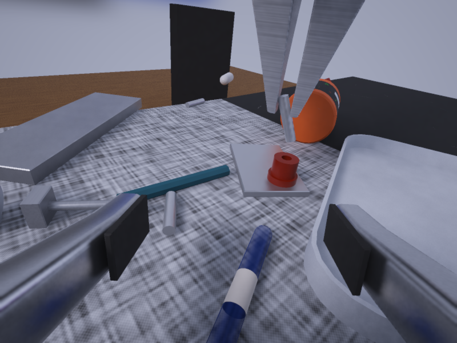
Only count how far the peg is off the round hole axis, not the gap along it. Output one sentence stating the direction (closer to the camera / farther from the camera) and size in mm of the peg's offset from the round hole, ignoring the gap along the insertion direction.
The peg is 3.5 mm farther from the camera.
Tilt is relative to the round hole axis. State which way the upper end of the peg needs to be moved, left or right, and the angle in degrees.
Right, 22 degrees
